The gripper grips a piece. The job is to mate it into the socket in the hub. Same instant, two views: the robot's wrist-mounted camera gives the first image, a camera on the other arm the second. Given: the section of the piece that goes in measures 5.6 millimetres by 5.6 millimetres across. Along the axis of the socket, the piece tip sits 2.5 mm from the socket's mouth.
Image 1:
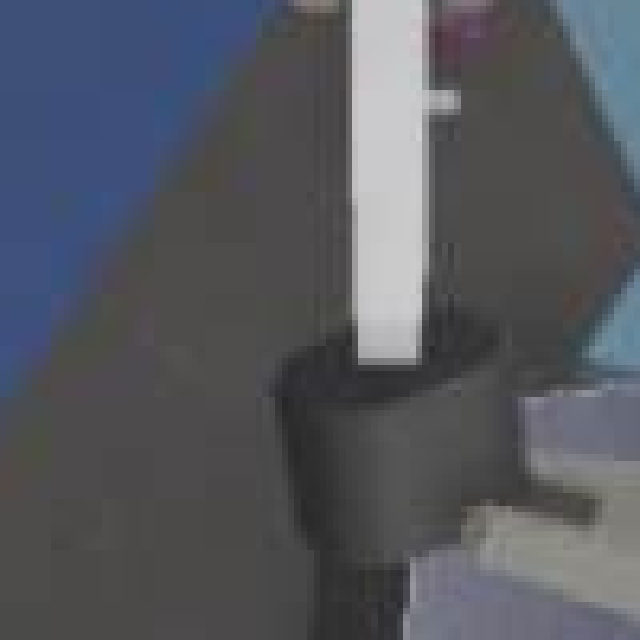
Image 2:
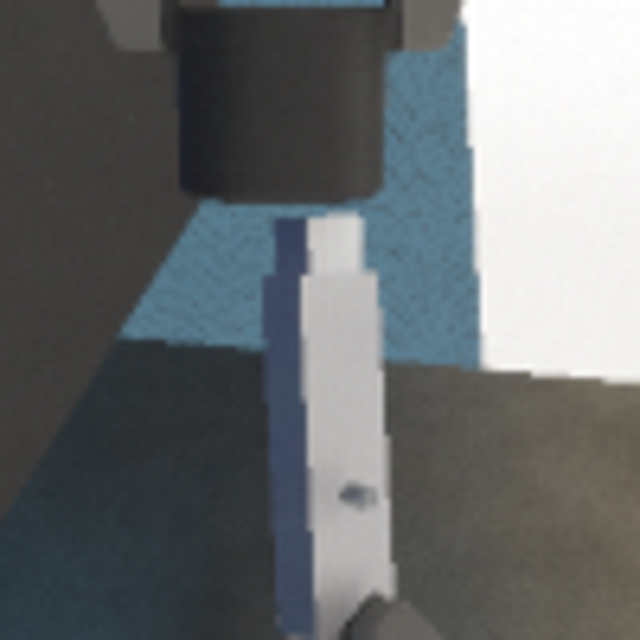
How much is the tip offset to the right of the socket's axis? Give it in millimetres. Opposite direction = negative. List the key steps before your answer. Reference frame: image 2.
Tip at (316, 216), socket at (277, 191)
Gap along the axis ≈ 2.5 mm
Pushed straight in, it lands at (316, 188)
Its miss has a component of 38.7 px right
Scale that way ≈ 11.43 px/mm
Offset = 38.7 / 11.43 = 3.4 mm
Final answer: 3.4

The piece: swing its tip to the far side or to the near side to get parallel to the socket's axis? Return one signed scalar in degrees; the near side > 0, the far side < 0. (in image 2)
7
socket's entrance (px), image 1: (393, 353)
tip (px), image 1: (388, 350)
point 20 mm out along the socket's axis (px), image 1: (364, 158)
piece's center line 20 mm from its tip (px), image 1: (389, 145)
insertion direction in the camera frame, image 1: [0.13, 0.92, 0.38]
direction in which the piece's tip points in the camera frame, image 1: [-0.01, 0.94, 0.35]
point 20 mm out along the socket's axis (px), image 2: (277, 418)
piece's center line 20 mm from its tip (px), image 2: (327, 444)
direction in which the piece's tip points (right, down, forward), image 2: [-0.05, -1.00, 0.03]
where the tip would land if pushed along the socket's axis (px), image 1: (392, 373)
